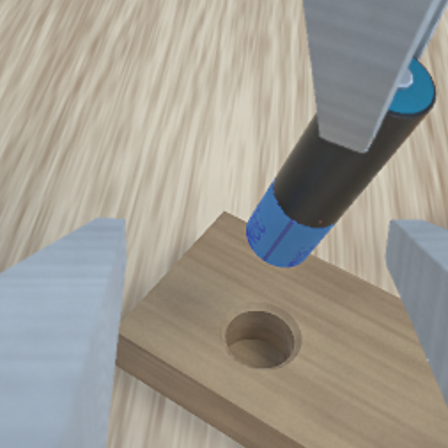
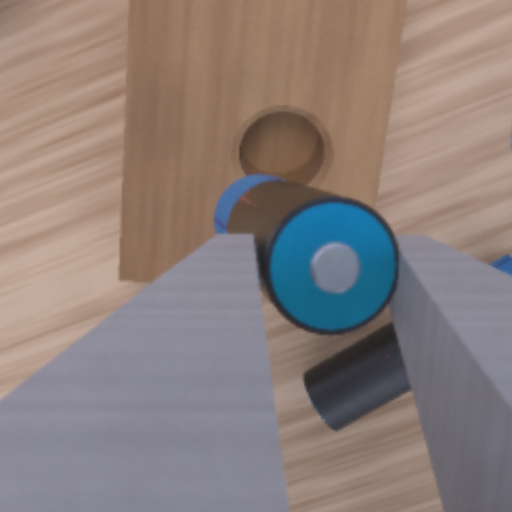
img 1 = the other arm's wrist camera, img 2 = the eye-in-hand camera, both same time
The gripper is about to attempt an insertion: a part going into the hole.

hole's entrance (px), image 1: (260, 334)
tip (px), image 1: (278, 237)
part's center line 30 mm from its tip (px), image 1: (338, 154)
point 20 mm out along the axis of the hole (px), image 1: (271, 277)
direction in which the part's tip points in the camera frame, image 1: [-0.23, 0.50, 0.83]
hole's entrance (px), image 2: (282, 155)
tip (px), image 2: (259, 219)
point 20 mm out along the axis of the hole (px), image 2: (289, 194)
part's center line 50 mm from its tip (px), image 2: (333, 266)
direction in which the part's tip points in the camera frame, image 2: [-0.11, -0.10, 0.99]
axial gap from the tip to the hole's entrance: 26.6 mm
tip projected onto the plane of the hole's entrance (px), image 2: (253, 165)
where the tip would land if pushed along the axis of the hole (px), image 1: (263, 315)
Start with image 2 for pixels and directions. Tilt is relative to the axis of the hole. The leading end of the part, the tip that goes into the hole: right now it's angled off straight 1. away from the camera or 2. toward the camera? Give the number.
1
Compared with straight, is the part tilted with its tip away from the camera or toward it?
It's tilted with its tip away from the camera.
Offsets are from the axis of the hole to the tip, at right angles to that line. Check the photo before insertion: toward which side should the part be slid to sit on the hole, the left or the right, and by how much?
The right, 5.4 mm
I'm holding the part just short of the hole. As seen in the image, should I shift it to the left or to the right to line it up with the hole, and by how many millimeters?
To the right, 5.4 mm
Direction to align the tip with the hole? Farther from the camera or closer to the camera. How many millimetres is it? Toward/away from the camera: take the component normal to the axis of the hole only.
closer, 1.0 mm
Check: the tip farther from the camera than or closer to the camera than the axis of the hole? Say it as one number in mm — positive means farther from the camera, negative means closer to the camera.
1.0
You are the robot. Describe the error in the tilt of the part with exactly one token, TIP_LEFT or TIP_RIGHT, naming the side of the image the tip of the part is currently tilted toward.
TIP_LEFT
